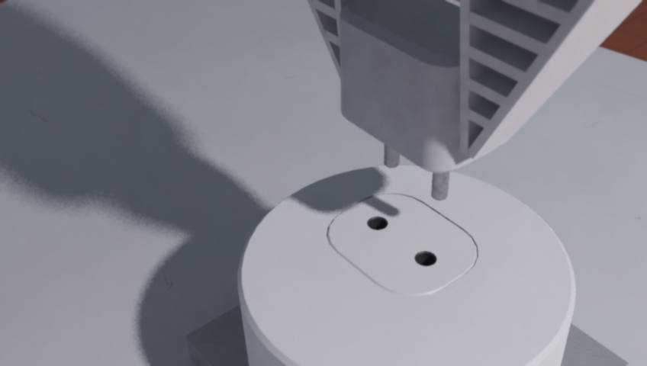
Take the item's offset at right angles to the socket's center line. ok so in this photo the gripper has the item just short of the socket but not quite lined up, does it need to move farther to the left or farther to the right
farther to the left
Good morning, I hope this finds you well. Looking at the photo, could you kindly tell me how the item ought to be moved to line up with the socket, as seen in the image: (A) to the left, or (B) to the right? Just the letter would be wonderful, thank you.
A
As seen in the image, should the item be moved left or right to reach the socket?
Left
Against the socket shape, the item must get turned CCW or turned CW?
CCW
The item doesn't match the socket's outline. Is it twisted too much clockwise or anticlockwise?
clockwise
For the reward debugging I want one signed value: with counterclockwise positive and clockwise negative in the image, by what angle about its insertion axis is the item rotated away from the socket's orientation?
-2°
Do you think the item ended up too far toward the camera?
No
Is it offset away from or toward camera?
Away
